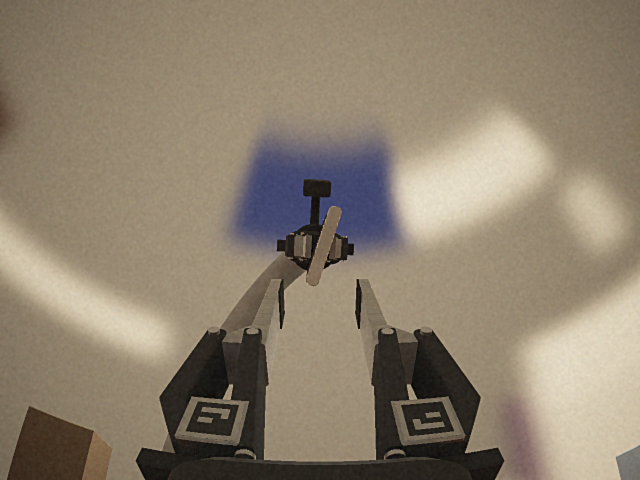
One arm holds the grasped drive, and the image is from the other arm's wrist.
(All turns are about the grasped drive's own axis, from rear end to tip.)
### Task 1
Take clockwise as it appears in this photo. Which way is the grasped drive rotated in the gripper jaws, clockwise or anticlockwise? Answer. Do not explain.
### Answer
clockwise
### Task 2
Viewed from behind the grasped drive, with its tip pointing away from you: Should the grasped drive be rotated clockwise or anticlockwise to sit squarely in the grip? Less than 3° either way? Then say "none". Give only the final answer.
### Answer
clockwise
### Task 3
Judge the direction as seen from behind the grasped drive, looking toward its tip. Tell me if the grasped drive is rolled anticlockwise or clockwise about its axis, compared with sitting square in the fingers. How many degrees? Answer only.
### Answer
anticlockwise, 15°
